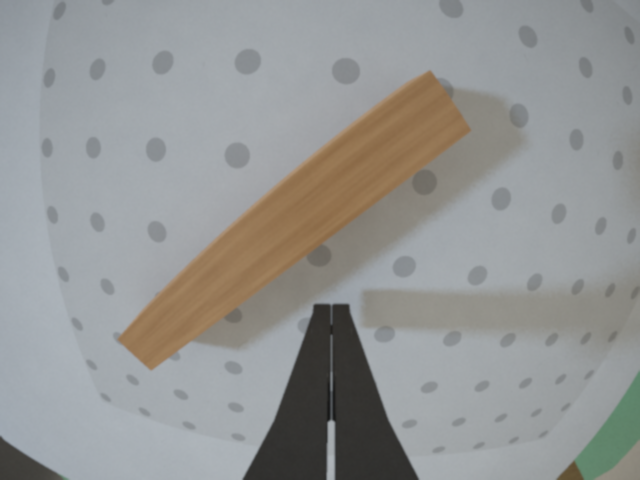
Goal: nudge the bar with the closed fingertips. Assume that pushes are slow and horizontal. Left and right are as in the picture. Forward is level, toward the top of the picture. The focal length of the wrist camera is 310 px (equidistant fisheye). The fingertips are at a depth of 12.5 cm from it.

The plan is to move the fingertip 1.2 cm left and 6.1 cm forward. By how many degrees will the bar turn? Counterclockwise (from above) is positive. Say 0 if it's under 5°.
21

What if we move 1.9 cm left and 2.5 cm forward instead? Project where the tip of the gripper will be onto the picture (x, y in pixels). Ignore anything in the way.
(283, 269)
